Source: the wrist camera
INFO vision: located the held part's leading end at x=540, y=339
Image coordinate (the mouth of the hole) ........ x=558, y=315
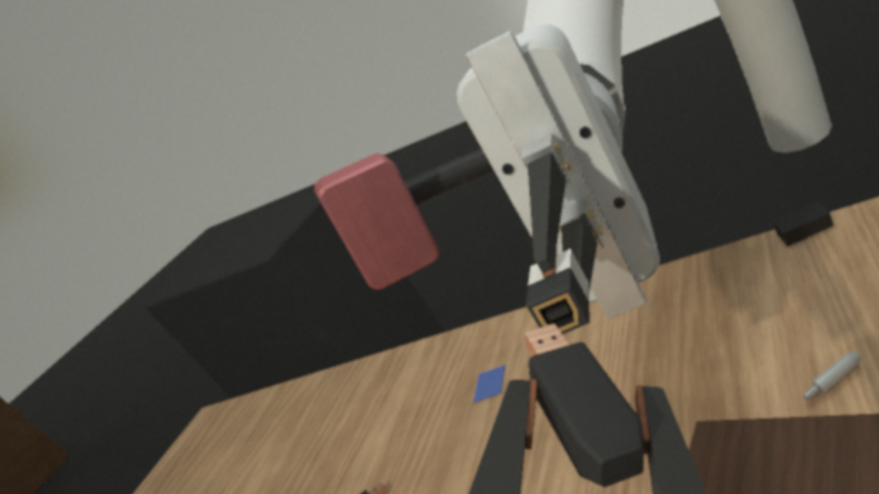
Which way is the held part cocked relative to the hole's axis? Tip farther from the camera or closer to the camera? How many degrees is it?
2° closer
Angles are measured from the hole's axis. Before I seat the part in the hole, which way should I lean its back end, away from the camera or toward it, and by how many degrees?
Toward the camera, by 2 degrees.
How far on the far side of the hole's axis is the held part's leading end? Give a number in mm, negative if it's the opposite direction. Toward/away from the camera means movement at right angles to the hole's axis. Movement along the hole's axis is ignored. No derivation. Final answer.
-3
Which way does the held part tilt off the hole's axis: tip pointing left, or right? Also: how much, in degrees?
23° left
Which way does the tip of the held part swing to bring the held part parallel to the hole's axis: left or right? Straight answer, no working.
right
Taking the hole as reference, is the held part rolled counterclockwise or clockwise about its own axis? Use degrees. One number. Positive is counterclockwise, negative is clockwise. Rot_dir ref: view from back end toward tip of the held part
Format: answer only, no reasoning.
-22
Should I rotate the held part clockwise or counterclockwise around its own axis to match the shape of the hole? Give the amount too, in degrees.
22° counterclockwise
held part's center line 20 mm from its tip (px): x=570, y=385
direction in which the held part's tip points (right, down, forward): [-0.41, -0.46, 0.78]
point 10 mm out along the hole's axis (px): x=557, y=333
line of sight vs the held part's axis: 40°
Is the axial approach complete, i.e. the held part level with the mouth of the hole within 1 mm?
no
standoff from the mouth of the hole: 18 mm
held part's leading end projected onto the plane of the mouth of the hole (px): x=543, y=305
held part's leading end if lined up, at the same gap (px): x=556, y=349
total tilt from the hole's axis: 23°
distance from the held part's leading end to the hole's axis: 5 mm
